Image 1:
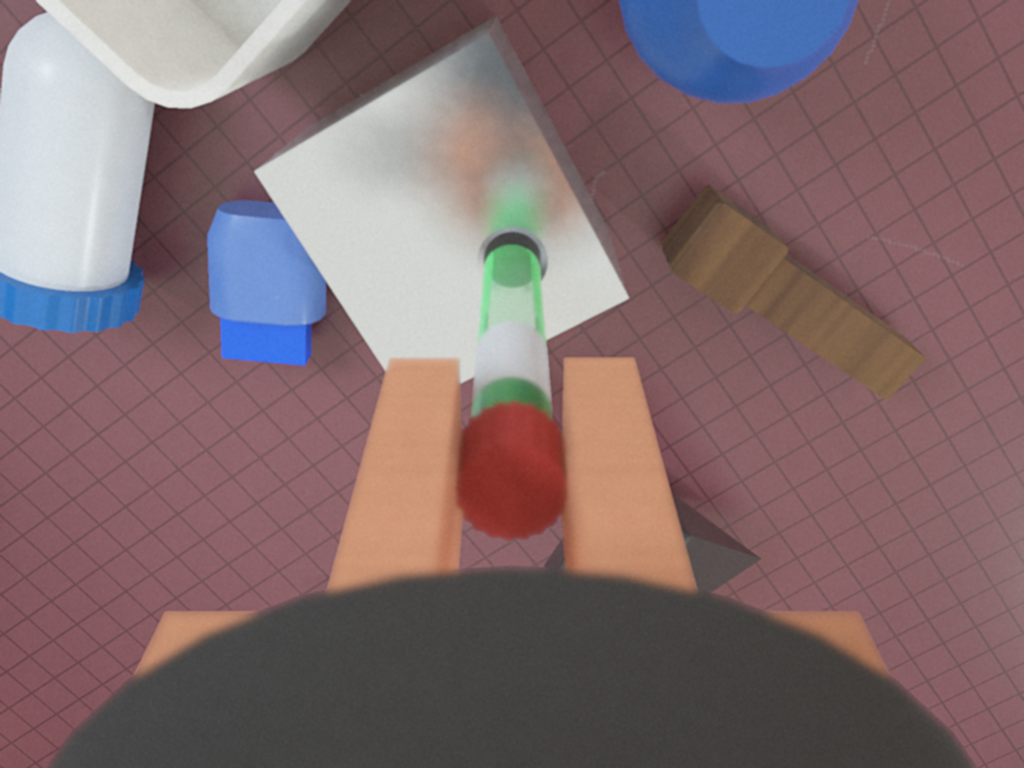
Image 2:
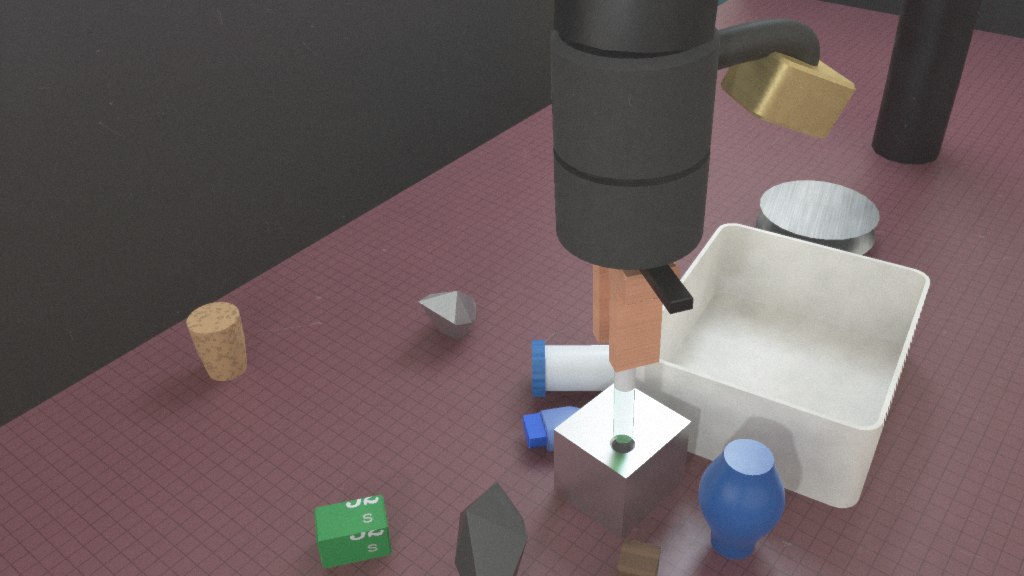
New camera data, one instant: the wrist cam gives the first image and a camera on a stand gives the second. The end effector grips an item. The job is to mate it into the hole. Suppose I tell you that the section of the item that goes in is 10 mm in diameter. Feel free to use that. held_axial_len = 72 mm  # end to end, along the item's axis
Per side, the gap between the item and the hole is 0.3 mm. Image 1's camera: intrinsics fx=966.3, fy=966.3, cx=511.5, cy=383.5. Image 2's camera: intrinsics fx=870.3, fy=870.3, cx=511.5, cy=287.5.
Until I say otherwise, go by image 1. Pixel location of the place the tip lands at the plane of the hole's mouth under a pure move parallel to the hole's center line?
(512, 261)
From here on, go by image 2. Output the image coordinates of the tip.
(623, 436)
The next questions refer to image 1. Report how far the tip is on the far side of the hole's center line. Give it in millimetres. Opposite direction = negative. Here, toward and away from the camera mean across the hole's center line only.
0.0
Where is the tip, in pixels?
(511, 270)
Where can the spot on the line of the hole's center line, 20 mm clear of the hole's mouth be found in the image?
(511, 298)
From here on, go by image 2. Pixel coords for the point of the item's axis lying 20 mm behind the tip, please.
(623, 407)
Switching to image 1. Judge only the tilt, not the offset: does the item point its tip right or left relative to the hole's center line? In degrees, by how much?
1° left
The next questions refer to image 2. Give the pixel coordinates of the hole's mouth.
(622, 443)
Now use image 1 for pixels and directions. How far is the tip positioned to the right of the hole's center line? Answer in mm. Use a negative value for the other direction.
-0.1
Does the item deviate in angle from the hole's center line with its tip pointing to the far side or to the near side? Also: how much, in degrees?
2° to the near side
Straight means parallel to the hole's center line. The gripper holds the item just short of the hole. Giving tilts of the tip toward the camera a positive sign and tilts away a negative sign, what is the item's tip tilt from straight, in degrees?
+2°
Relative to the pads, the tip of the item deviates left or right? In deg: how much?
0°
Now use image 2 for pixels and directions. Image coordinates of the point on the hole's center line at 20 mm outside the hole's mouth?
(624, 414)
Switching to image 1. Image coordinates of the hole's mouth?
(512, 261)
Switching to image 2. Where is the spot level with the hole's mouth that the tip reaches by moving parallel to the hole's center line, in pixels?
(622, 443)
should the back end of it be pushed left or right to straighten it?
right
